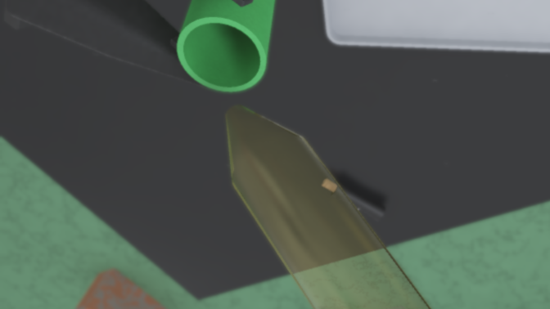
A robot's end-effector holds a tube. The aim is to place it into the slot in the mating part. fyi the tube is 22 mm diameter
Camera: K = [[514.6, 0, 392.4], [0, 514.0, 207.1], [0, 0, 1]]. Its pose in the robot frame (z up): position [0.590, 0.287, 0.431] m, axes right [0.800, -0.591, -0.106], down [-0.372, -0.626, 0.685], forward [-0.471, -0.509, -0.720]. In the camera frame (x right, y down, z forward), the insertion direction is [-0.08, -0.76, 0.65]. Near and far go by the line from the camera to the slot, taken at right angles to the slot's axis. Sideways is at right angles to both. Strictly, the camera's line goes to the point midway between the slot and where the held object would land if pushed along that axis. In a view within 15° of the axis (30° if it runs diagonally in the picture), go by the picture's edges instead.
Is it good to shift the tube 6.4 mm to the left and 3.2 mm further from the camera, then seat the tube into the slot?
No. Tilt the tube's back end 34° to the left, pivoting on its tip. Then make that move, and push it straight in.
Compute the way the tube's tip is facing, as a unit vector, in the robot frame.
[-0.34, 0.64, -0.69]
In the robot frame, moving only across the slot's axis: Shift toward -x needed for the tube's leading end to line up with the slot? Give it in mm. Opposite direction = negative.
+6.0
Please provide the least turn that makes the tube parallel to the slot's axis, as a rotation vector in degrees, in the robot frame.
[-30, -17, -1]
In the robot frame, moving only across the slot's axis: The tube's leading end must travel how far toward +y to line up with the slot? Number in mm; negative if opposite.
+3.7
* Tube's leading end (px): (234, 112)
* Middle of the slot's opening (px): (222, 56)
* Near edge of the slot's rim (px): (228, 24)
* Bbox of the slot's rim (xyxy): [183, 23, 260, 87]
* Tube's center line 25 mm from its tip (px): (281, 179)
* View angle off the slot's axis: 35°
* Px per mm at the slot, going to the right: 3.5
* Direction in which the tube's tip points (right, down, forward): [-0.58, -0.75, 0.33]
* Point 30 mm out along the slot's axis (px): (207, 120)
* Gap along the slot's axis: 27.9 mm
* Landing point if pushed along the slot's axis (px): (245, 54)
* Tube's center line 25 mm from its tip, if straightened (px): (222, 178)
